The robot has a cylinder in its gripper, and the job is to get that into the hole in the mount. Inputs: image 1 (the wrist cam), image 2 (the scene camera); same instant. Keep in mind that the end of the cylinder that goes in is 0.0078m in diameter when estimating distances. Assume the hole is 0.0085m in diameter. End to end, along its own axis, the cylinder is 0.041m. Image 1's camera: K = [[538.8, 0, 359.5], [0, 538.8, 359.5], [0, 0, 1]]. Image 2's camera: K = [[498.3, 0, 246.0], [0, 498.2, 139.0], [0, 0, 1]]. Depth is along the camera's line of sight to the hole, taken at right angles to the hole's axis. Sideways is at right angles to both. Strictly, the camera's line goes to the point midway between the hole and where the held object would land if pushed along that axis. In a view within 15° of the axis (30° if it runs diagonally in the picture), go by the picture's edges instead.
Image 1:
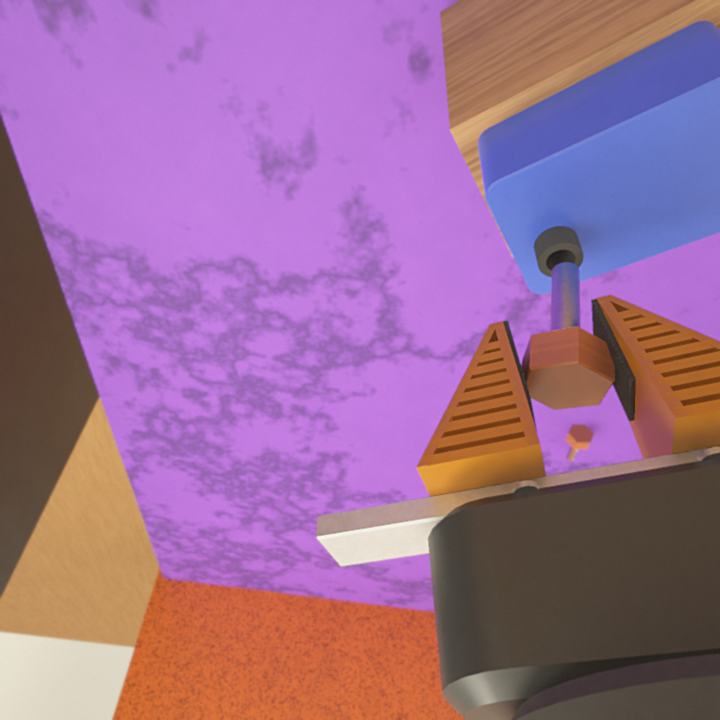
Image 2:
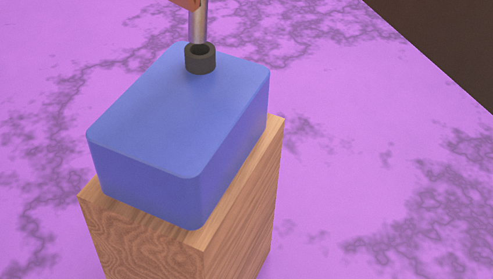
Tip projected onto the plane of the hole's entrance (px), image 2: [197, 49]

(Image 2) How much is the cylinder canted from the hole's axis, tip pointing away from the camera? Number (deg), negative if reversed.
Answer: -10

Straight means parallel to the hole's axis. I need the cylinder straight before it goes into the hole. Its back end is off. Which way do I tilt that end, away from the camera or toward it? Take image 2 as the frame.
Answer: Toward the camera.
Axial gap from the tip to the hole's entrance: 0.48 cm
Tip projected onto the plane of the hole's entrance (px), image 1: [562, 261]
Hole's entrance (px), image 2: [199, 49]
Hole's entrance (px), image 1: [560, 260]
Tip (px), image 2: [197, 39]
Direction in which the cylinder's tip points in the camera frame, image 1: [0.21, -0.80, 0.55]
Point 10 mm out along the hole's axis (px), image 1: [566, 282]
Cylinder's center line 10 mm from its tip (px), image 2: [197, 16]
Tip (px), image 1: [565, 272]
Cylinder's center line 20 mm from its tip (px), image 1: [565, 323]

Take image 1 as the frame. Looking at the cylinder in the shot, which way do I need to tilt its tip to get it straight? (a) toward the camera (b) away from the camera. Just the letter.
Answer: b

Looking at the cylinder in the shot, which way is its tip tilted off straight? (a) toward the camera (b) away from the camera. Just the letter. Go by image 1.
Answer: a
